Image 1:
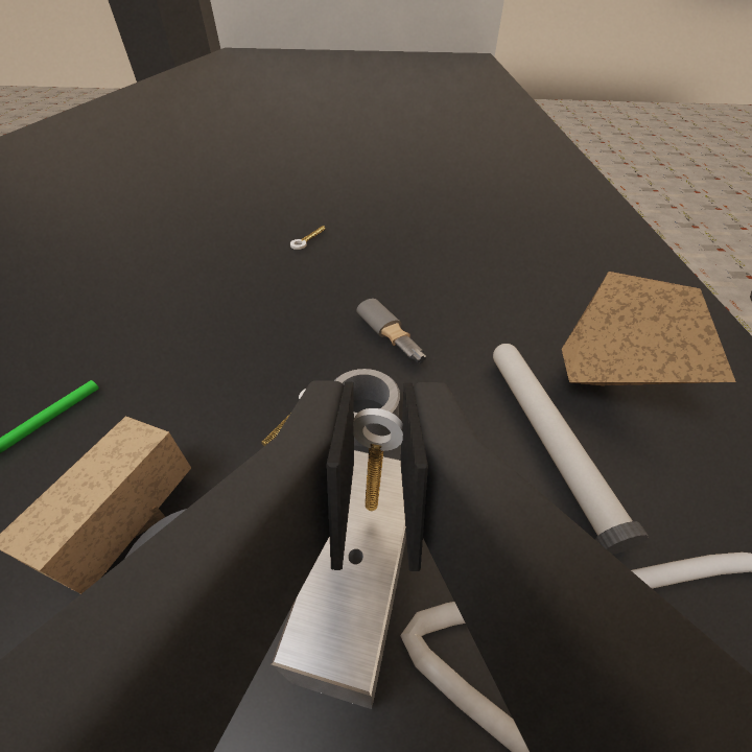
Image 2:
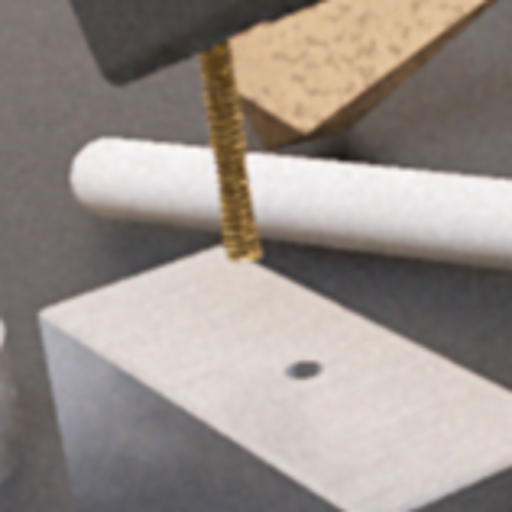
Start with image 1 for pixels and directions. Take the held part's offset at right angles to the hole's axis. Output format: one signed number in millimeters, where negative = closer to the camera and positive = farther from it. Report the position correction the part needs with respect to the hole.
-11.3
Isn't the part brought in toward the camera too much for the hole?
No
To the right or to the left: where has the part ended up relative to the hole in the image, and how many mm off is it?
To the right, 5.4 mm
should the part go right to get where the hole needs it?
no
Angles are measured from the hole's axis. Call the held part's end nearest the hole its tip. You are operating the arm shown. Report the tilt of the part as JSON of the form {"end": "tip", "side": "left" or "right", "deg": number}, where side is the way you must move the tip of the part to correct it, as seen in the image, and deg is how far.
{"end": "tip", "side": "right", "deg": 3}
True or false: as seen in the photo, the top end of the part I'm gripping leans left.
False
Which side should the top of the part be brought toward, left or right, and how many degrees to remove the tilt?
Left, 3°
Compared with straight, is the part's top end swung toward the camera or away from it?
The top end is swung away from the camera.
